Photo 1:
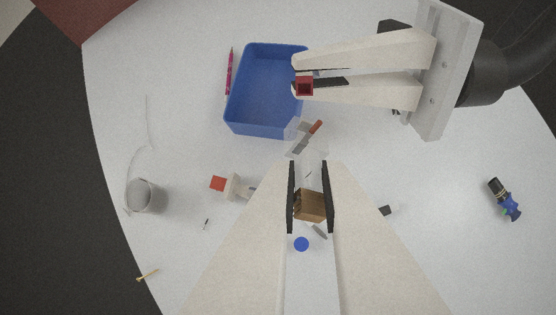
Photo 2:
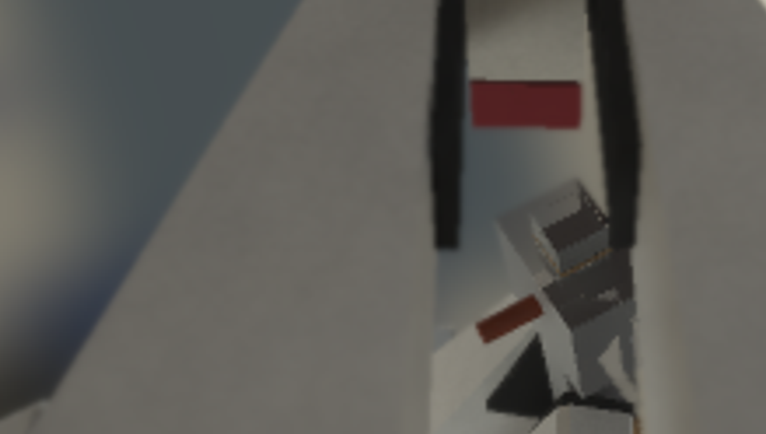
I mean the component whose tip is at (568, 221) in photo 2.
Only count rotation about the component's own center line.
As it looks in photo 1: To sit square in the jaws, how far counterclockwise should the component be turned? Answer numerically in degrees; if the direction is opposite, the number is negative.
31
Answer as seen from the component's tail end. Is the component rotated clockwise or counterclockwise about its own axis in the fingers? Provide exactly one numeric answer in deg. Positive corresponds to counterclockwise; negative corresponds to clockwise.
-31
